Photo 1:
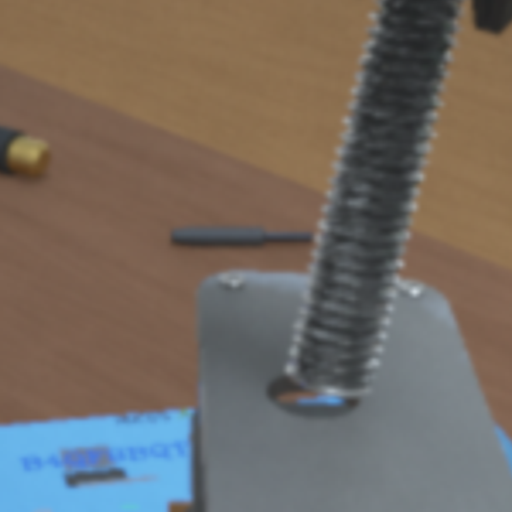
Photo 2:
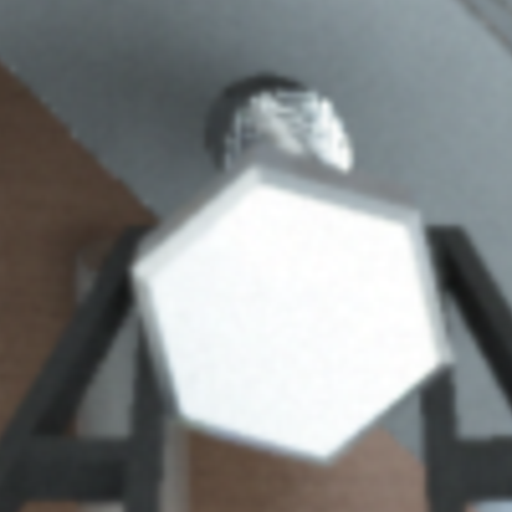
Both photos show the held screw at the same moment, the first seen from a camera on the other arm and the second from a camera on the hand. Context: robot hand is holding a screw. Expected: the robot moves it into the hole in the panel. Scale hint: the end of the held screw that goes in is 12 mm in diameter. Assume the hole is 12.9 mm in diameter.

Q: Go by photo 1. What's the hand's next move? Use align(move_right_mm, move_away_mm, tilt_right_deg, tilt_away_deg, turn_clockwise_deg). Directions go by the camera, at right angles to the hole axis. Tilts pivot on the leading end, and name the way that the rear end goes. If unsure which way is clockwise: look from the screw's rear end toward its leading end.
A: align(-1.7, 1.3, -7, -8, 0)
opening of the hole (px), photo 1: (313, 394)
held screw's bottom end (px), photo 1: (327, 381)
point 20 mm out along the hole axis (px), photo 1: (327, 259)
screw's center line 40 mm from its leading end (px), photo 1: (398, 91)
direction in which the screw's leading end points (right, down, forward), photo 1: [-0.24, 0.92, 0.31]
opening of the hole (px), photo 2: (266, 132)
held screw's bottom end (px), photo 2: (287, 143)
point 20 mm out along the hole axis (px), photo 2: (261, 206)
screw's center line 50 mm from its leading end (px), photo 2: (290, 255)
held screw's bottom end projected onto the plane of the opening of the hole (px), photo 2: (287, 133)
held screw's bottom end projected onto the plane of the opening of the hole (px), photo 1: (325, 400)
